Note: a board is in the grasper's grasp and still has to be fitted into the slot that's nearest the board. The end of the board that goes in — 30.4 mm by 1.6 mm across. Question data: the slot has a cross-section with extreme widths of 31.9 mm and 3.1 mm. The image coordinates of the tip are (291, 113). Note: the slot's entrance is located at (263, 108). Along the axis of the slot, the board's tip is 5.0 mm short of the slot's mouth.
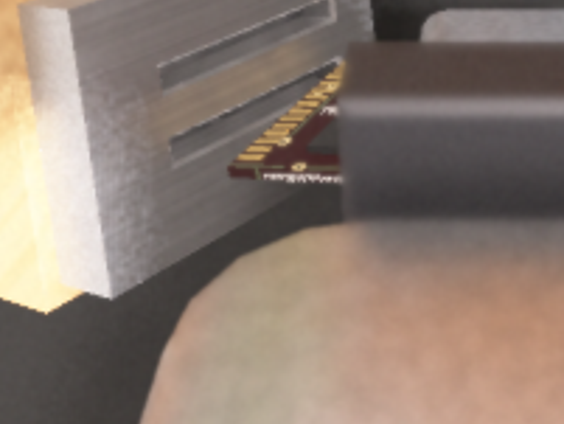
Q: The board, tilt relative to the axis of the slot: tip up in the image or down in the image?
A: down

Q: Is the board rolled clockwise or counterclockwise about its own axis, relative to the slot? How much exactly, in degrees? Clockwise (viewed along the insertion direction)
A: 8 degrees counterclockwise

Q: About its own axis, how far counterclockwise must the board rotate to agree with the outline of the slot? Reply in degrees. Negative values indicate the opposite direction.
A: -8

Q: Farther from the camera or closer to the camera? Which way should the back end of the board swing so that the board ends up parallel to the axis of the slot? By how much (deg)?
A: 8 degrees closer

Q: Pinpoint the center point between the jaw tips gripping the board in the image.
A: (518, 98)

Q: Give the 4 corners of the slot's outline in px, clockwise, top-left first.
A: (172, 140), (339, 60), (341, 81), (175, 163)

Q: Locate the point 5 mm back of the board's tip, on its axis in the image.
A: (322, 113)

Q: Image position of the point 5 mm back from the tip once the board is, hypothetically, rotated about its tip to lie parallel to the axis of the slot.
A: (319, 117)

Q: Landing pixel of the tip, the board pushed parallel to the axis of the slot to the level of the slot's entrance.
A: (264, 109)
